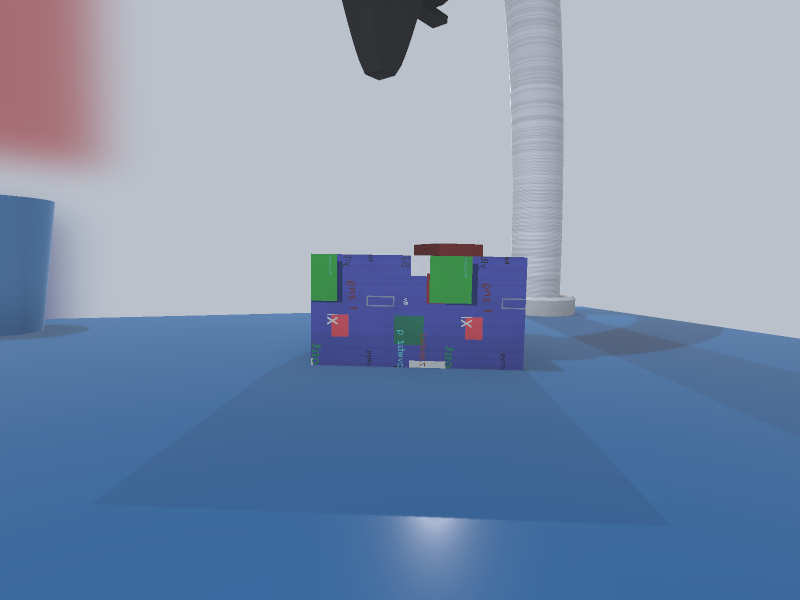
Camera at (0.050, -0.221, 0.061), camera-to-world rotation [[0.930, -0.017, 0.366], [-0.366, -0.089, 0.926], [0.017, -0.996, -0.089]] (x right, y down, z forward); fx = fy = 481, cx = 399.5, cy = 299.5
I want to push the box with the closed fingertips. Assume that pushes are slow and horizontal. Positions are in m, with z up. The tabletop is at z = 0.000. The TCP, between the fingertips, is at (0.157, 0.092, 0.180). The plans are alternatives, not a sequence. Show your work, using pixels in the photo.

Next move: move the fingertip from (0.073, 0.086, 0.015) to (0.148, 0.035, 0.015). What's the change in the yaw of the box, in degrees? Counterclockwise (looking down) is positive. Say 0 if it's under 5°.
Center of mass: (417, 302)
Path: (251, 330) to (395, 337)
Looking along the push, its line passes 0.050 m right of the center of mass.
Pushing on the right turns it counterclockwise.
Answer: 35

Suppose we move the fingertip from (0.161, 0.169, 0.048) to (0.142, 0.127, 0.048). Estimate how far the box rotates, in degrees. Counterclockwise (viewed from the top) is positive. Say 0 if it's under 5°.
Center of mass: (417, 302)
Path: (352, 272) to (344, 274)
Looking along the push, its line passes 0.055 m right of the center of mass.
Pushing on the right turns it counterclockwise.
Answer: 21

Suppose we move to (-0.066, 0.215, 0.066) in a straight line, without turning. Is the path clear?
Path of the gripper's tip: (380, 76) to (43, 244)
Height above the table: 0.180 m to 0.066 m
After 0.256 m, a finger hits the cup at (31, 197).
Answer: No
